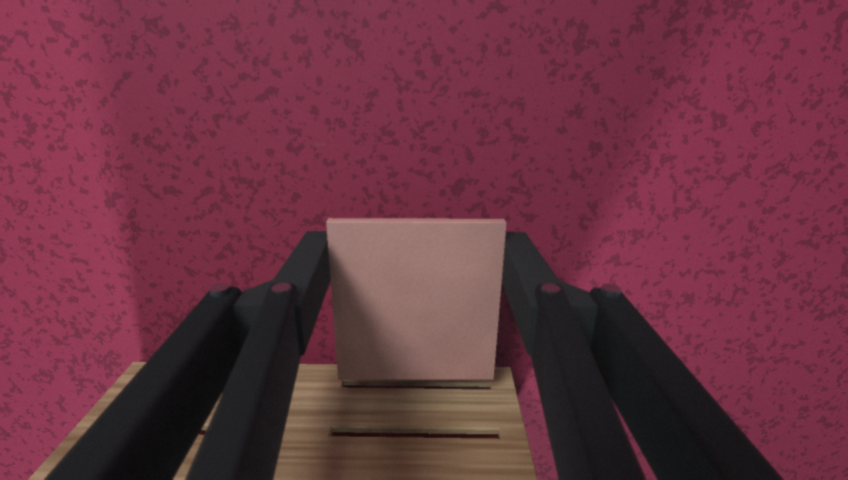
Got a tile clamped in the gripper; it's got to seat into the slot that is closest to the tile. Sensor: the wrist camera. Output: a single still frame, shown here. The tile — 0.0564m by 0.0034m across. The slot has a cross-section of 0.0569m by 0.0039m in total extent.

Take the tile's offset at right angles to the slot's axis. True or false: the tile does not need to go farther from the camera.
False
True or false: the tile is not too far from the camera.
True
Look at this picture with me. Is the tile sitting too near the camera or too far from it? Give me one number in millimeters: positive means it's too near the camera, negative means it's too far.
+6 mm
